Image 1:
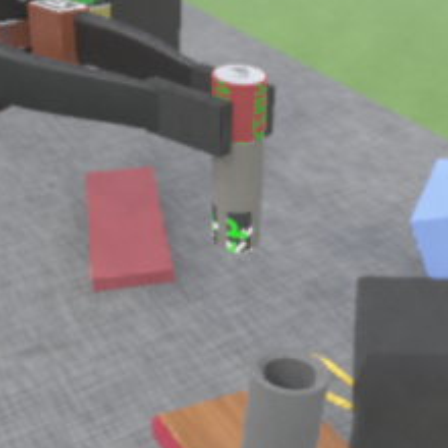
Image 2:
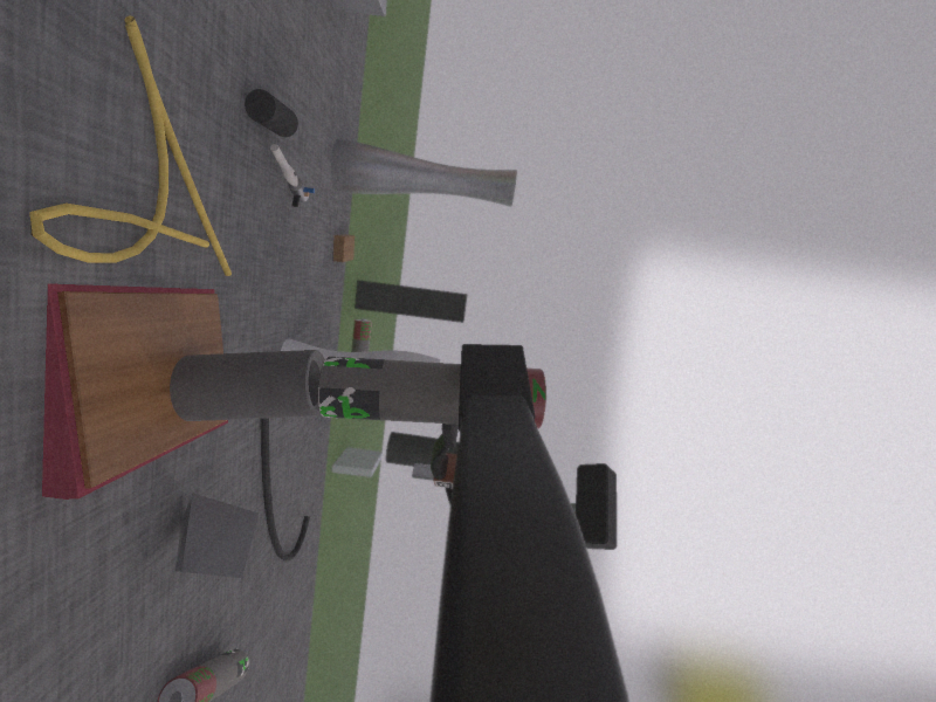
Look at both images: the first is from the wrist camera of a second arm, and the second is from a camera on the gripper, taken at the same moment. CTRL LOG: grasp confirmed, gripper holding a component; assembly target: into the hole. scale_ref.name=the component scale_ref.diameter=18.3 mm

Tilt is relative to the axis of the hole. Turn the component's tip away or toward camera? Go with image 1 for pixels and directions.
toward

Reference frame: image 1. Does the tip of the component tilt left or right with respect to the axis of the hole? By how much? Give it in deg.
3.5 degrees right

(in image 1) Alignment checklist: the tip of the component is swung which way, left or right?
right

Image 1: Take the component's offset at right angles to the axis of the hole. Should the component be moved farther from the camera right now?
No

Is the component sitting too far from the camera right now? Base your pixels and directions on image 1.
Yes

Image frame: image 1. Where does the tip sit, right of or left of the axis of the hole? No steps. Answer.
left

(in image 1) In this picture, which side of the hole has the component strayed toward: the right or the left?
It has strayed toward the left.

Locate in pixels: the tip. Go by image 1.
(236, 240)

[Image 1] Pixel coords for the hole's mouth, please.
(291, 369)

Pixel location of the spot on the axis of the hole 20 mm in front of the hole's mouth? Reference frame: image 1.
(298, 321)

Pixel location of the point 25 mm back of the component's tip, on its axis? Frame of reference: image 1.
(237, 181)

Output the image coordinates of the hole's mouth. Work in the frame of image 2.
(318, 382)

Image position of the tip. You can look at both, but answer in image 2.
(325, 386)

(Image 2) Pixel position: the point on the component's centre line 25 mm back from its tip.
(409, 391)

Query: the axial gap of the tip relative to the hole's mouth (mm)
21

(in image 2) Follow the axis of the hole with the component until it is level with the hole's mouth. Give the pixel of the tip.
(254, 389)

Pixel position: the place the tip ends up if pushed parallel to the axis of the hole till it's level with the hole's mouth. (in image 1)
(231, 287)

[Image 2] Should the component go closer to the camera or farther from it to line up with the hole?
Farther

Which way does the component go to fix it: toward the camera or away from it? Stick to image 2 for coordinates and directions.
Away from the camera, 57 mm.

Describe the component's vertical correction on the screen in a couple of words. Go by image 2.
Move it up
